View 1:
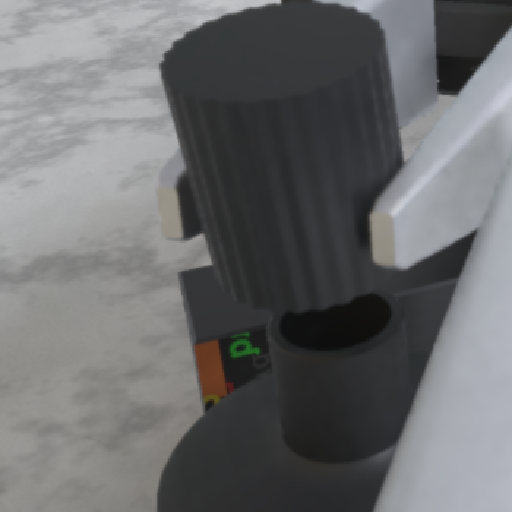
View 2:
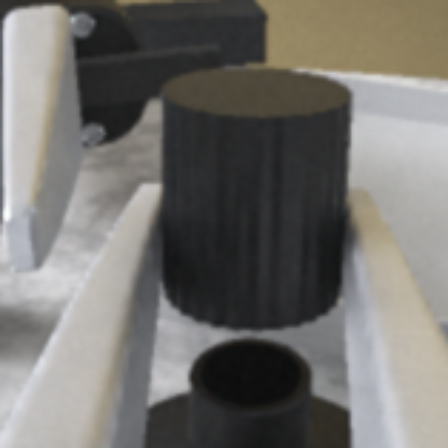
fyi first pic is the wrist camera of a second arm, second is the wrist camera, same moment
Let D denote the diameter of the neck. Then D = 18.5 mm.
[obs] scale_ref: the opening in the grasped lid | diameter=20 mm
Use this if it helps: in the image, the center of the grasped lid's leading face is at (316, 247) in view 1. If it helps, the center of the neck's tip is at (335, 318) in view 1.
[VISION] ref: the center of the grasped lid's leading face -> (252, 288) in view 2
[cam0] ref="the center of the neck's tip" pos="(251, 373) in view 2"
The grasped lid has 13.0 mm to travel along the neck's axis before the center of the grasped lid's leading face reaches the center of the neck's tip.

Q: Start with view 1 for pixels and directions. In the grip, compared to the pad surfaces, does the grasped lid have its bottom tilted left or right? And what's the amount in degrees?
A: 0°

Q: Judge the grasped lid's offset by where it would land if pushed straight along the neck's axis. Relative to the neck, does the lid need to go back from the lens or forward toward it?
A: Back from the lens, 2.8 mm.

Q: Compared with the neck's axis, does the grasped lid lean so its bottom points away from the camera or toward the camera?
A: away

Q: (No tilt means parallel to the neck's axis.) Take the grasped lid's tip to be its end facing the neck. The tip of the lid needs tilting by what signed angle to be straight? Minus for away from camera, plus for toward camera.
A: +7°

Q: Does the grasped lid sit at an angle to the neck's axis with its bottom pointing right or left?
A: right

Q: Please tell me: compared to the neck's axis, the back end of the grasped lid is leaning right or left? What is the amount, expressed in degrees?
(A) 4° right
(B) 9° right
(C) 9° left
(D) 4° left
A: D
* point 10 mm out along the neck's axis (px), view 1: (328, 255)
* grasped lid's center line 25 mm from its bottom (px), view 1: (280, 79)
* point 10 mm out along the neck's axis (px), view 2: (252, 318)
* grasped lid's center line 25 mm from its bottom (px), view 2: (256, 120)
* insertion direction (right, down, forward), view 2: [-0.03, 0.87, 0.50]
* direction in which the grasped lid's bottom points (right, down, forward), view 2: [-0.03, 0.92, 0.38]
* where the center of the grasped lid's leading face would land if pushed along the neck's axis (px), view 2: (250, 360)
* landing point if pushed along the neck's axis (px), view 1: (326, 331)
